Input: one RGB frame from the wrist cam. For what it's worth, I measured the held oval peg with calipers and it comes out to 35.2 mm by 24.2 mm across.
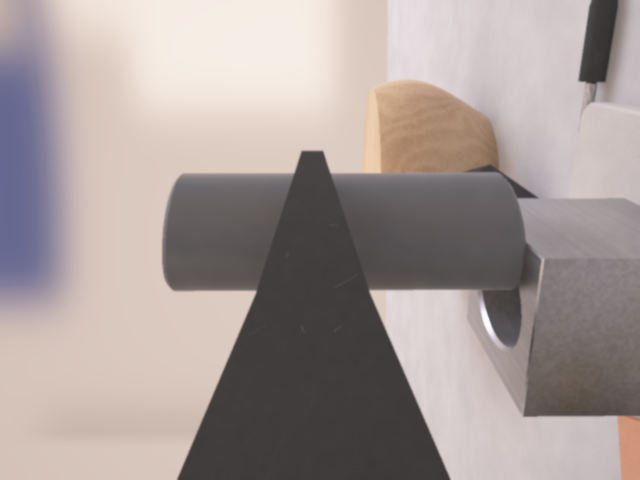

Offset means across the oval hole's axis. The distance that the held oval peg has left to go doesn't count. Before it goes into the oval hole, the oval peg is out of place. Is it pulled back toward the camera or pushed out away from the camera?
Pulled back
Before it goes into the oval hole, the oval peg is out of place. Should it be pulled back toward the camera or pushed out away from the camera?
Pushed out
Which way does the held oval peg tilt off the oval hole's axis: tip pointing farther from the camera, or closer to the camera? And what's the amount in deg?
0.0°
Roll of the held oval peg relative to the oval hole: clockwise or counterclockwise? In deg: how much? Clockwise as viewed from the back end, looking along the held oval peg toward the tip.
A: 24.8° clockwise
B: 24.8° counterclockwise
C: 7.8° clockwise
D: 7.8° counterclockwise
A
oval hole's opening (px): (496,295)
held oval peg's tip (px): (505,229)
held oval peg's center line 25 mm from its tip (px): (407,229)
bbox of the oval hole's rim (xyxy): [478, 246, 520, 346]
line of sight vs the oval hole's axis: 72.2°
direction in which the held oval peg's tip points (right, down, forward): [1.00, 0.00, 0.01]
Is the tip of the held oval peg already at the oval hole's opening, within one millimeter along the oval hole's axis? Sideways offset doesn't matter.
yes
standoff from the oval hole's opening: 0.0 cm
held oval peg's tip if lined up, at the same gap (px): (496,295)
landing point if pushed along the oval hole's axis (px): (506,229)
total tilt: 0.0°
